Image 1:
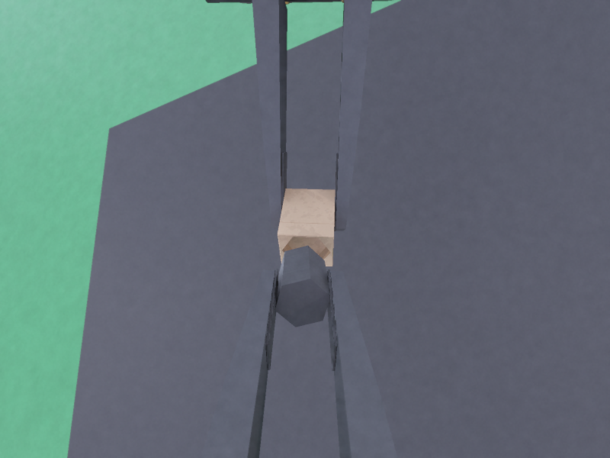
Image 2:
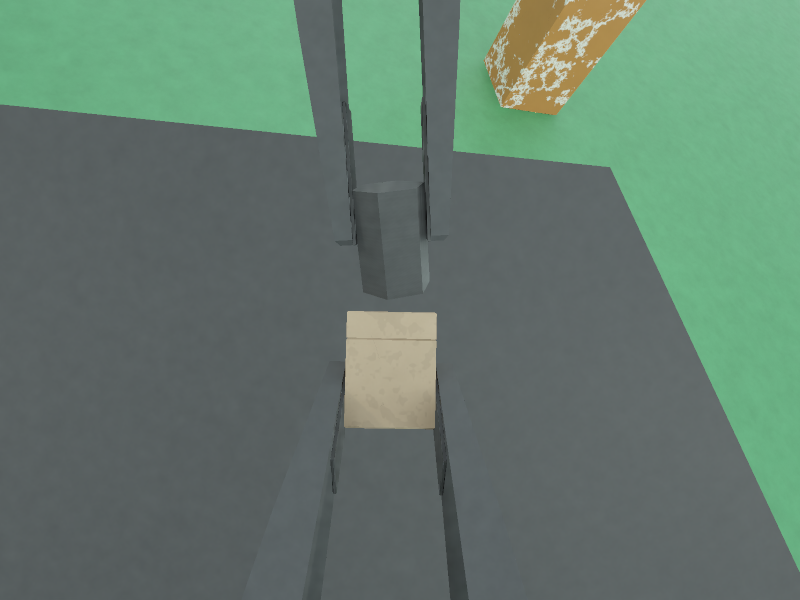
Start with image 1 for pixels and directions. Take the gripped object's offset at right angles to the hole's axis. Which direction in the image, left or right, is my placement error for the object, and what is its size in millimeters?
Left, 1.5 mm
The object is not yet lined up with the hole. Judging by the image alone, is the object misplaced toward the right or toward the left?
Toward the left
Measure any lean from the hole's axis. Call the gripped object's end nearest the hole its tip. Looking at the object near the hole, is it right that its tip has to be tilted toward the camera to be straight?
Yes
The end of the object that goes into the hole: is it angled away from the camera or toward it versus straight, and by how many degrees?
Away from the camera, 26.7°
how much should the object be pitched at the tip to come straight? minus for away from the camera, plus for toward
+26.7°
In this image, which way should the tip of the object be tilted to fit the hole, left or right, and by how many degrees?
Right, 3.5 degrees
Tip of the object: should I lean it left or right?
Right.
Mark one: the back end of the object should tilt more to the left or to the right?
left
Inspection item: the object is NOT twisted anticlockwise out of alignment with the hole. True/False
False
